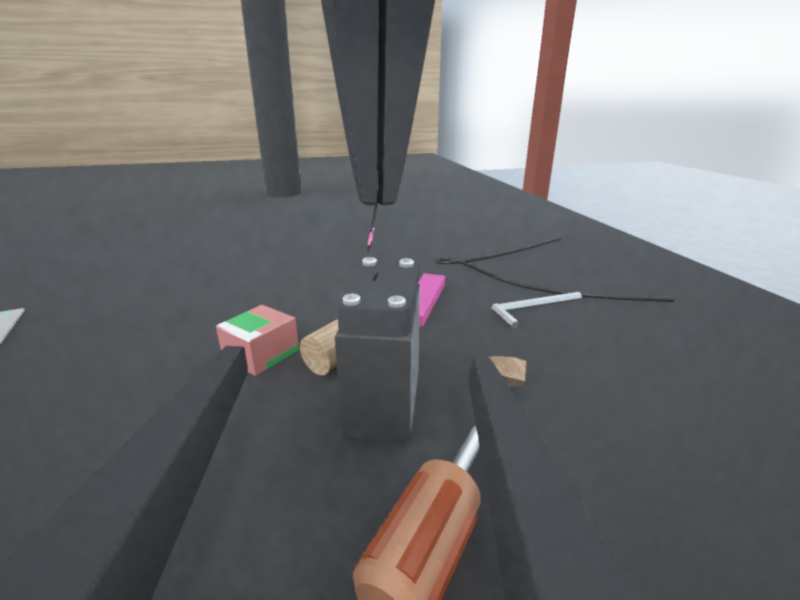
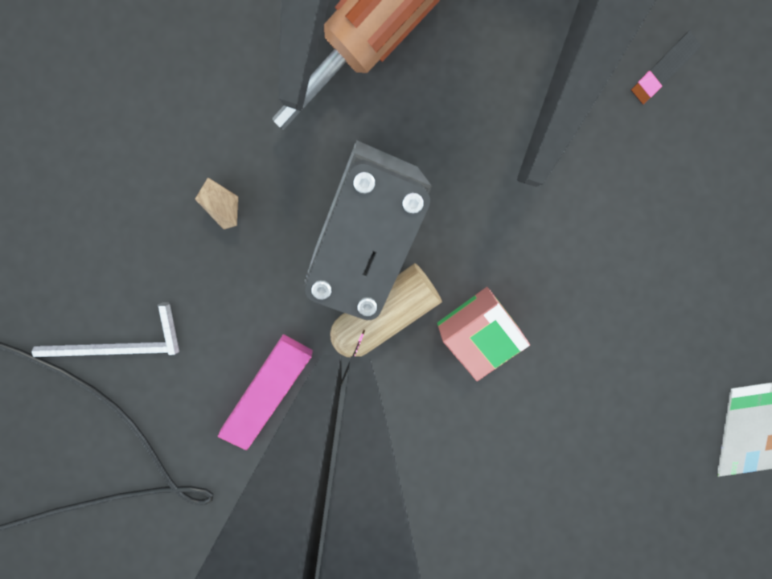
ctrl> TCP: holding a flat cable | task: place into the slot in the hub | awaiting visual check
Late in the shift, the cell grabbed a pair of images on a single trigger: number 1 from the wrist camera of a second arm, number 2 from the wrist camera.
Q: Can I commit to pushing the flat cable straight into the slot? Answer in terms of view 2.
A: Not yet. Tilt the flat cable's back end 10.0° right and 3.7° away from the camera, pivoting on its tip. Roll it 2.2° clockwise, as seen from its back end. Shift the flat cable 3 mm right and 28 mm toward the camera. Then push it straight in.
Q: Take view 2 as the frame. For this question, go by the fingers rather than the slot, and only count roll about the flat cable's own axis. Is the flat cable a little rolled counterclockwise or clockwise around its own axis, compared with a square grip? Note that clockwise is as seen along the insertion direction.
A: Clockwise
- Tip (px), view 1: (368, 249)
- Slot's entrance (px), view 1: (375, 276)
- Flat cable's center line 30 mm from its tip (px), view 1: (378, 188)
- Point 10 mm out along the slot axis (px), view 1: (374, 254)
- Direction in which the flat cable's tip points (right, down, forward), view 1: [-0.18, 0.88, 0.44]
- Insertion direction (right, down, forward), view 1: [0.00, 0.90, 0.44]
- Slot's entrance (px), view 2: (369, 264)
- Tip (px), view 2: (360, 340)
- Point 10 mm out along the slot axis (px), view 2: (369, 273)
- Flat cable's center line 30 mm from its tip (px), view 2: (342, 379)
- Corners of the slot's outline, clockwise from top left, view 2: (372, 251), (376, 252), (366, 276), (362, 275)
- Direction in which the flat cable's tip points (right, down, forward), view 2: [0.12, -0.32, 0.94]
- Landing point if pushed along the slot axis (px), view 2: (360, 337)
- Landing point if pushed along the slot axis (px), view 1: (369, 254)
